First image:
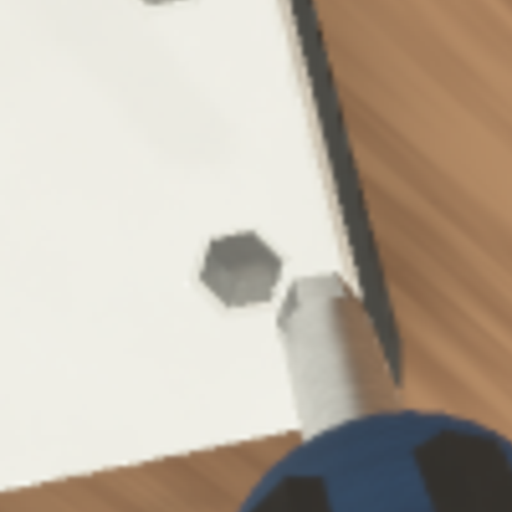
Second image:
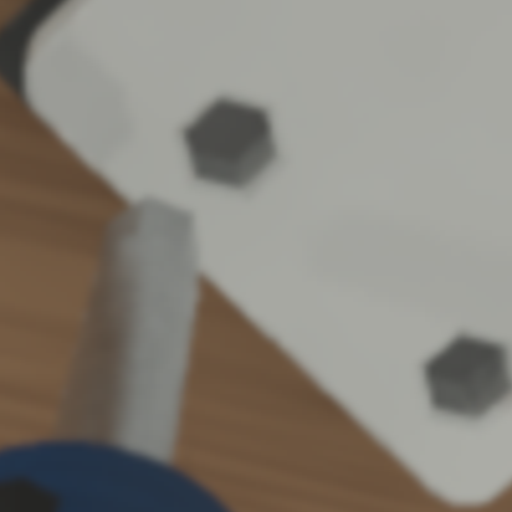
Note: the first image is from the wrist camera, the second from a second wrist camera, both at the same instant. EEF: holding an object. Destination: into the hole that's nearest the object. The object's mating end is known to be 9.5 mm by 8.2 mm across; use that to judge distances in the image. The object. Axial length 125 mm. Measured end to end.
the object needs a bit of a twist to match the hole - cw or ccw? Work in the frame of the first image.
ccw

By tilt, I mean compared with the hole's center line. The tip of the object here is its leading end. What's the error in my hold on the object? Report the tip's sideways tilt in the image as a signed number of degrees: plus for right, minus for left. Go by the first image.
-8.2°

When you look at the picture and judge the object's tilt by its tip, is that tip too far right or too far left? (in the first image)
The tip is too far left.

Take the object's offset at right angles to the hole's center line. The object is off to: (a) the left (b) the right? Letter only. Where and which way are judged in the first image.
b

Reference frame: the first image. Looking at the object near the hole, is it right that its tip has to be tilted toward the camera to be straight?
Yes
